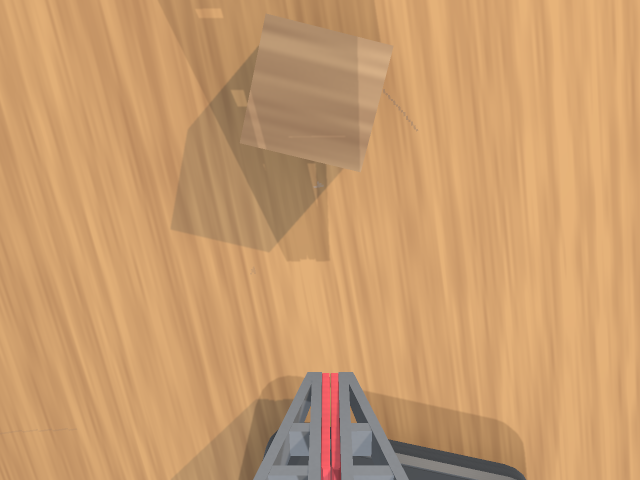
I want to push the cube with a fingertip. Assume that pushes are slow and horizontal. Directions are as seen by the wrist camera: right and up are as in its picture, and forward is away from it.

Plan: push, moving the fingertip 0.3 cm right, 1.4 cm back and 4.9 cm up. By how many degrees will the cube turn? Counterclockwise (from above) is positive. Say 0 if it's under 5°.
14
